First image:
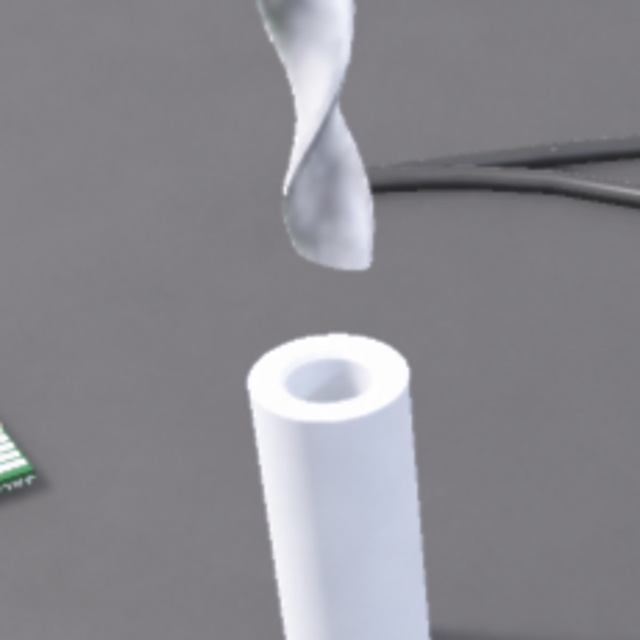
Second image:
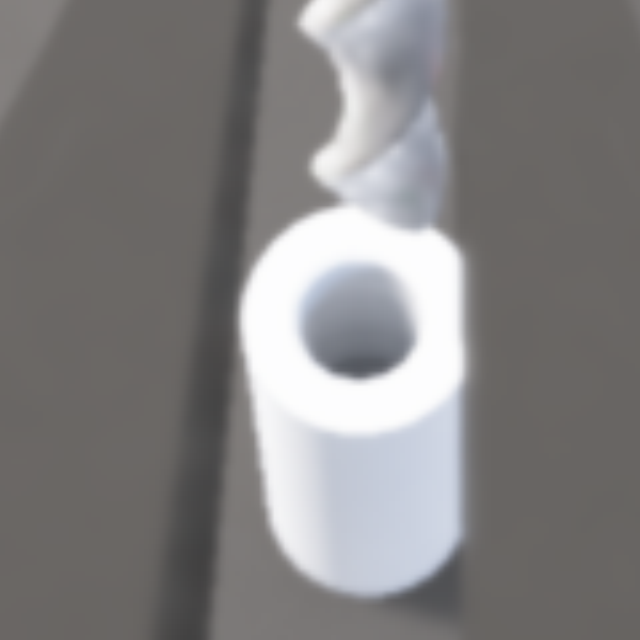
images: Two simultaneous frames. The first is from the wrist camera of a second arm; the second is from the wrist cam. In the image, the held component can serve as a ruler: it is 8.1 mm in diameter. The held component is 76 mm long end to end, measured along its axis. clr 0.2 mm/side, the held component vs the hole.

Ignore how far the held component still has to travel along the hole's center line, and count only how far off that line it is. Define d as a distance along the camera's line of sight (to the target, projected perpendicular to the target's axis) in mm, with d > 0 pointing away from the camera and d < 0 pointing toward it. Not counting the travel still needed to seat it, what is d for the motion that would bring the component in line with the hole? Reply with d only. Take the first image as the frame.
-4.0

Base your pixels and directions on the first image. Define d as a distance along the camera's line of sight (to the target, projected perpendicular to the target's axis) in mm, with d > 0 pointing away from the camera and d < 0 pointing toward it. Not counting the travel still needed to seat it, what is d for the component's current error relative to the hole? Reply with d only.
4.0

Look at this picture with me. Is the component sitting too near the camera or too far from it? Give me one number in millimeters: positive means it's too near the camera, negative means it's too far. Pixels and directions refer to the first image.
-4.0 mm

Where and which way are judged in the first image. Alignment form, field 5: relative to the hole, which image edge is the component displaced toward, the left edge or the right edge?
Right edge
